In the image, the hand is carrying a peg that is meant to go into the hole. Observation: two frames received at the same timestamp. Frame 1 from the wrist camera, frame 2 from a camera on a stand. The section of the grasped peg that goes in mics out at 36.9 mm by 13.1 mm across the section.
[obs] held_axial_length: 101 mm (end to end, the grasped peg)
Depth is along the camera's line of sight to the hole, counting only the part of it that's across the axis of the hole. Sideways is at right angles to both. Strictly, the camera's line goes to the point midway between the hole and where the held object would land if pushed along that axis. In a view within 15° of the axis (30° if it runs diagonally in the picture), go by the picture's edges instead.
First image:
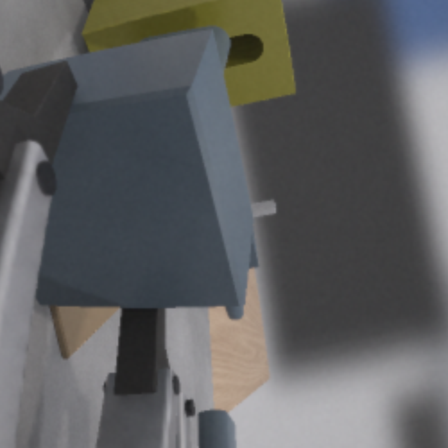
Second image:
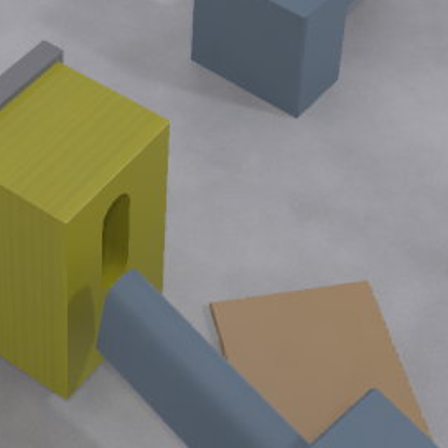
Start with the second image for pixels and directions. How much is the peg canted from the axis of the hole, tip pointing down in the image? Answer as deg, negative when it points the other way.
-13
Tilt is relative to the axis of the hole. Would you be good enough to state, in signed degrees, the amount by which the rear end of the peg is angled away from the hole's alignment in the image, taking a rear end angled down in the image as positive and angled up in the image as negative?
+13°
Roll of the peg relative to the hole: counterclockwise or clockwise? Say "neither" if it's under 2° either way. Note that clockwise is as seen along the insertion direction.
neither
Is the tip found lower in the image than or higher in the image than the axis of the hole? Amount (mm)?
lower, 16.7 mm
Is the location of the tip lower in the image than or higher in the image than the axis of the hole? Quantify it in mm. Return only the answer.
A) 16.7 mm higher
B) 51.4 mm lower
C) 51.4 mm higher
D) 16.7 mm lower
D
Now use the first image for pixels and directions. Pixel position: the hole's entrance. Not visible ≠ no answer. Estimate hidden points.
[218, 55]
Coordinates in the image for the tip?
[181, 47]
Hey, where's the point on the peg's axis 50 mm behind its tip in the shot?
[151, 108]
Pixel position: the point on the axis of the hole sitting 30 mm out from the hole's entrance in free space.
[225, 96]
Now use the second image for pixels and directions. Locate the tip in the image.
[116, 310]
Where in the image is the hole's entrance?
[115, 241]
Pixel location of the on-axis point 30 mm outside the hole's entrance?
[198, 291]
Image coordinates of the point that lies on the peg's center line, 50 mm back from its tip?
[238, 436]
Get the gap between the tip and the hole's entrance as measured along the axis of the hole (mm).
9.5 mm
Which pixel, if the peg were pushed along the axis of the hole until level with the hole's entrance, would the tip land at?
[91, 294]
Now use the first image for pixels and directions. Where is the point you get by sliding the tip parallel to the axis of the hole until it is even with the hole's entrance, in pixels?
[181, 36]
